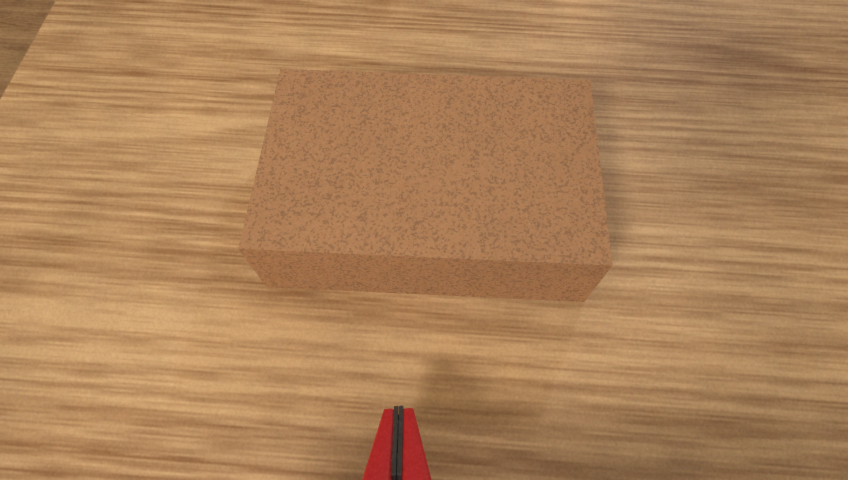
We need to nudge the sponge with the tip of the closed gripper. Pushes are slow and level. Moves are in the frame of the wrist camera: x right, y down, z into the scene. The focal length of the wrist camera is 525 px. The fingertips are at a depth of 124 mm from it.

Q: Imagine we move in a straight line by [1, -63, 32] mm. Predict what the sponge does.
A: It slides, and turns clockwise by about 15° (seen from above).

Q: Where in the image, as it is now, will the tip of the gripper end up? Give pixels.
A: [409, 175]

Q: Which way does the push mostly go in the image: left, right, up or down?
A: up
